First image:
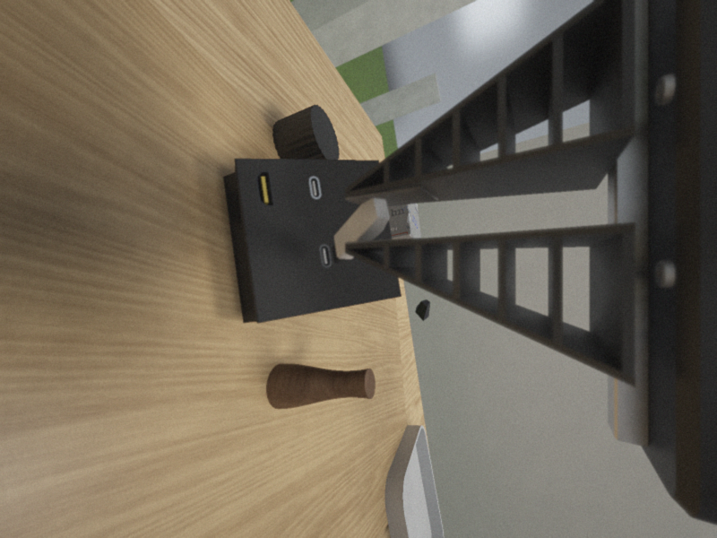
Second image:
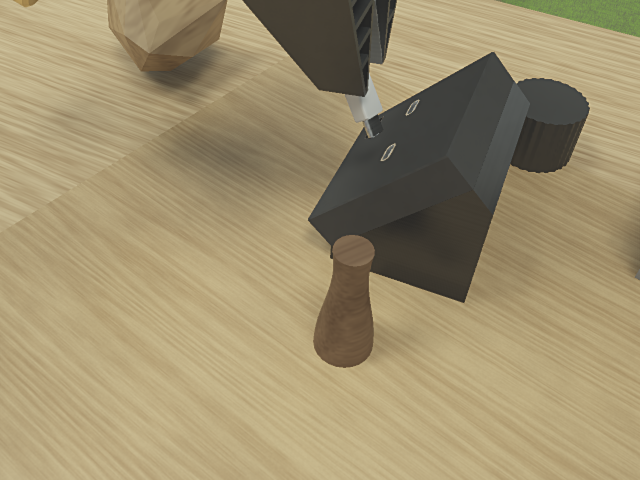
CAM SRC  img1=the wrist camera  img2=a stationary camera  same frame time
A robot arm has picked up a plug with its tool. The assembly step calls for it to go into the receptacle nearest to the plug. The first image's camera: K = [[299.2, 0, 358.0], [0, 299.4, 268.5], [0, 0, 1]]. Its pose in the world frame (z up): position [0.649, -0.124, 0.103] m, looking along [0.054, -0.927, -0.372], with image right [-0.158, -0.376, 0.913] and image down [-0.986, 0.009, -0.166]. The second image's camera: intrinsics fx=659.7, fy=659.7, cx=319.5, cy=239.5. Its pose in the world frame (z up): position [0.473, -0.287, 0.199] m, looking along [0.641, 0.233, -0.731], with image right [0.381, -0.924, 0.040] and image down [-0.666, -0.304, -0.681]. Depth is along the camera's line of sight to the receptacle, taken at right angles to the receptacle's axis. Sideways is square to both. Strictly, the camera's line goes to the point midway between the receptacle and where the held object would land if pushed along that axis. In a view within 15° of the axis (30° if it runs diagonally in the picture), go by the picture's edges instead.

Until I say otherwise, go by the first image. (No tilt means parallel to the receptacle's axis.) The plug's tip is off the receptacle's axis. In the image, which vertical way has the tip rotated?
Down

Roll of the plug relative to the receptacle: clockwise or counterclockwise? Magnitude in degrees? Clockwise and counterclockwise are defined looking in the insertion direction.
Clockwise, 7.1 degrees

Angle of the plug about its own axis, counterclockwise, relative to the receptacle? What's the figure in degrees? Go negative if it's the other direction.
-7.1

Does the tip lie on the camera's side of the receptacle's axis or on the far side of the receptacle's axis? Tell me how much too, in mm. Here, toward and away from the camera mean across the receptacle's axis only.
Far side, 1 mm

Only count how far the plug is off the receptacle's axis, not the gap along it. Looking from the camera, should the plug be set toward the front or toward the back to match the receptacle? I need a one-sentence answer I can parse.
It should be set toward the front.

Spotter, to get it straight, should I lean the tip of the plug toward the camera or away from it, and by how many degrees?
Away from the camera, 15.5°

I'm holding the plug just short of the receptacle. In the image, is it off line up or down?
down

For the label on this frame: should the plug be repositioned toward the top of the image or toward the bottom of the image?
Top
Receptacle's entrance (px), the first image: x=325, y=255
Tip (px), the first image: x=335, y=254
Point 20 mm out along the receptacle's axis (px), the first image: x=339, y=248
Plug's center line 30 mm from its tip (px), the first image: x=371, y=217
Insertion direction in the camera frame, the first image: [-0.37, 0.11, 0.92]
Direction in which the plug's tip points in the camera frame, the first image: [-0.47, 0.38, 0.79]
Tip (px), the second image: x=376, y=134
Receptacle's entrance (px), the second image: x=388, y=152
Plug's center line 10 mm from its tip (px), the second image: x=366, y=109
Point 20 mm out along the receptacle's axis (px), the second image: x=355, y=112
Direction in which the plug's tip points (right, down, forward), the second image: [0.38, 0.88, 0.28]
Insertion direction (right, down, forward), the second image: [0.64, 0.69, 0.34]
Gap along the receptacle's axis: 9 mm
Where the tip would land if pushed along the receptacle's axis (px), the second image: x=390, y=152
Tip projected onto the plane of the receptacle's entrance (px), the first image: x=329, y=257

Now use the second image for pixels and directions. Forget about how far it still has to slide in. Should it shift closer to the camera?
No
